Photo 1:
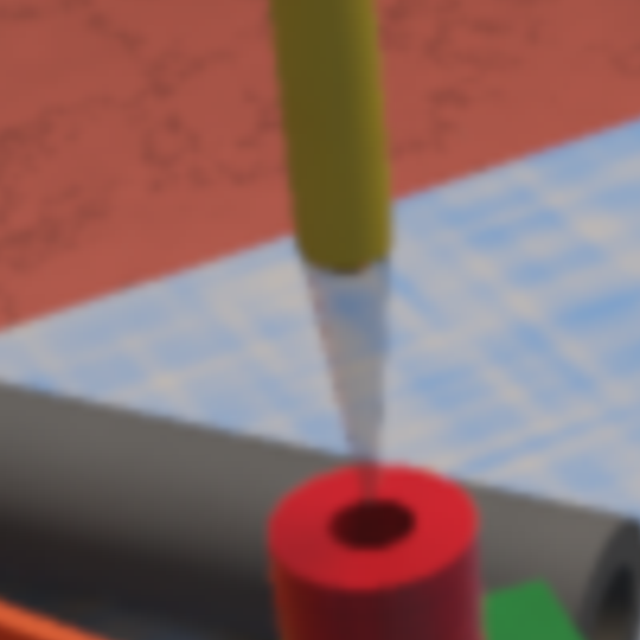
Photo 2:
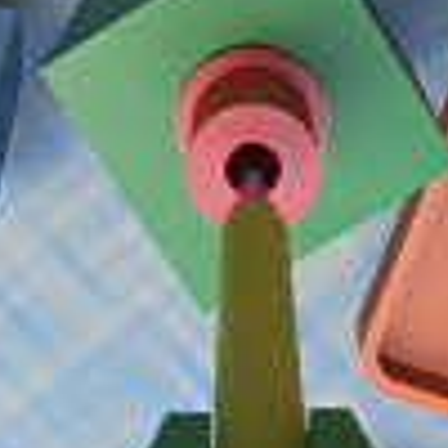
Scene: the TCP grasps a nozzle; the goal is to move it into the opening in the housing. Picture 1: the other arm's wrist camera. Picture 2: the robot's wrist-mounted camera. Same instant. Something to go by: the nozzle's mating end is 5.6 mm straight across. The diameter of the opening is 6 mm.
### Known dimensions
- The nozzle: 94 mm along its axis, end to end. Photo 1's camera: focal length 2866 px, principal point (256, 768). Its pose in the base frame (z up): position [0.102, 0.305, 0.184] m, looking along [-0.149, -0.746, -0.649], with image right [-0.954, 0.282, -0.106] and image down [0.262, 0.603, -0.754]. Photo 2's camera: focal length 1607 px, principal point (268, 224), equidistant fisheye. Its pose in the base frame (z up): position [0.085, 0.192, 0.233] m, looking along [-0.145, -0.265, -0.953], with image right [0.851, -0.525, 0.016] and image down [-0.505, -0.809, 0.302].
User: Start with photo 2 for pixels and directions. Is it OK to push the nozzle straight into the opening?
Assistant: Yes. It's lined up and straight, so slide it straight in.
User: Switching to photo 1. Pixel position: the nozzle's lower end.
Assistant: (370, 496)
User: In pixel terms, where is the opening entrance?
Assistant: (371, 524)
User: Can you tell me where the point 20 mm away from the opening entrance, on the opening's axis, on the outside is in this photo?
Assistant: (346, 267)
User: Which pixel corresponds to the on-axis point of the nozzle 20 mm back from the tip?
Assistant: (344, 235)
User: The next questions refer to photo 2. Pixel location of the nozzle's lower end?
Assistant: (252, 176)
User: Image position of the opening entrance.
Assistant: (253, 169)
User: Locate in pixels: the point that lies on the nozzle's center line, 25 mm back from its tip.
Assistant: (254, 252)
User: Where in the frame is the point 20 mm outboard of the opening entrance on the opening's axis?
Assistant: (254, 227)
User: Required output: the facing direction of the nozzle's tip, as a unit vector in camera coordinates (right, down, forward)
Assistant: [-0.02, -0.30, 0.95]
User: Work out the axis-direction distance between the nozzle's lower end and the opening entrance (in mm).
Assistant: 2.3
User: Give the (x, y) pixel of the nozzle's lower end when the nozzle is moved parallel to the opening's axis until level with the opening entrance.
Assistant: (252, 170)
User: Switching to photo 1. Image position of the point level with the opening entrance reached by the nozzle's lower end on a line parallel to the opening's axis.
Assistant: (372, 523)
